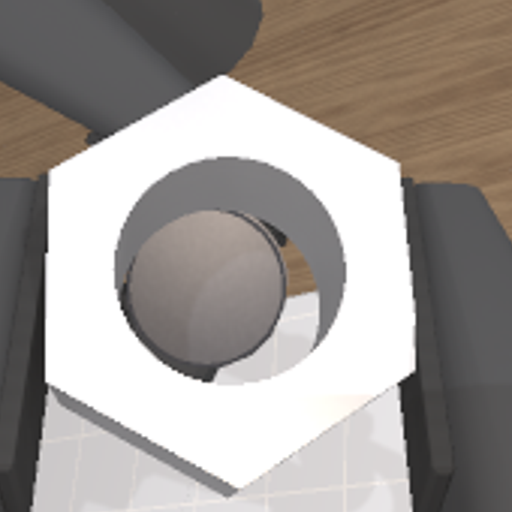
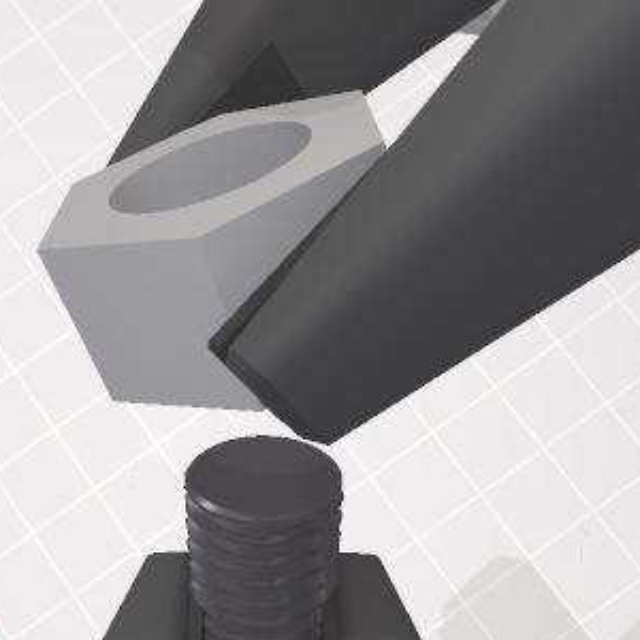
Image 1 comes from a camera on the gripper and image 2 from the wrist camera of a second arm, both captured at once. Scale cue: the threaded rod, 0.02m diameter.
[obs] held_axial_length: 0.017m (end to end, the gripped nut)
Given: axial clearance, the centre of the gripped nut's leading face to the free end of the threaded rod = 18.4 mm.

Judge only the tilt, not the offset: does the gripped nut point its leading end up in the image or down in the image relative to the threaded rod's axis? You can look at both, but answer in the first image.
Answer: Down
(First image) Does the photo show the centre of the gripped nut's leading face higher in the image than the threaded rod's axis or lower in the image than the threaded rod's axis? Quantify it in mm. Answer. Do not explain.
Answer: 0.4 mm lower
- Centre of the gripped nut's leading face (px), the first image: (220, 306)
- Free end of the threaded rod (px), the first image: (206, 286)
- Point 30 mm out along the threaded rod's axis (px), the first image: (200, 315)
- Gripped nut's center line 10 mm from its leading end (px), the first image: (225, 284)
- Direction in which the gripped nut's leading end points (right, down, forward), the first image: [-0.07, 0.39, 0.92]
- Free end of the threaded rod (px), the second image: (263, 472)
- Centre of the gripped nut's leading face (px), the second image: (260, 321)
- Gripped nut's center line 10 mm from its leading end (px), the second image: (231, 234)
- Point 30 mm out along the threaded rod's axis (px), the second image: (265, 215)
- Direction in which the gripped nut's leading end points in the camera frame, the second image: [0.28, 0.73, 0.62]
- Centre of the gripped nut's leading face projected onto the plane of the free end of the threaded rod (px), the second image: (260, 464)
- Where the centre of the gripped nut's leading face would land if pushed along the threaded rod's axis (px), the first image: (221, 289)
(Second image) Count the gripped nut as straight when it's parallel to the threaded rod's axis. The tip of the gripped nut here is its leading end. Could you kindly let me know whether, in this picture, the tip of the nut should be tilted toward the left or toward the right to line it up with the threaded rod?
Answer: The tip should be tilted toward the left.
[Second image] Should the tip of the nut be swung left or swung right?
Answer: It should be swung left.
